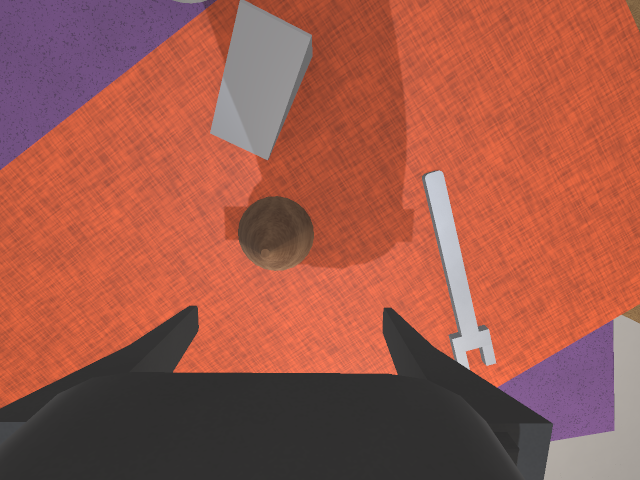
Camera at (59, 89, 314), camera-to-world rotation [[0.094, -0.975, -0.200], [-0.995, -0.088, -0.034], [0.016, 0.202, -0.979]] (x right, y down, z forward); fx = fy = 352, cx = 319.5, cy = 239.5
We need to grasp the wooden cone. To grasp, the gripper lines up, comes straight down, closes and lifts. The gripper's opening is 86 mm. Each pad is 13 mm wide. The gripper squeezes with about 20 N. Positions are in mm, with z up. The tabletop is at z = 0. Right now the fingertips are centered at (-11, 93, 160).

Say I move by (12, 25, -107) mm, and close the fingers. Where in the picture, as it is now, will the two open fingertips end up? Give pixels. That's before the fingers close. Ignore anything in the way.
(210, 240) and (324, 242)

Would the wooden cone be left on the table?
No

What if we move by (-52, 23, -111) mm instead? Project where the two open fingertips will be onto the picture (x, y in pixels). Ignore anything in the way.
(212, 317) and (319, 318)

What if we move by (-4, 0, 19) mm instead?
(182, 345) and (390, 347)

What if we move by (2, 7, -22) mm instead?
(198, 295) and (362, 296)

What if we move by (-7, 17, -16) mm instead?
(174, 314) and (342, 315)
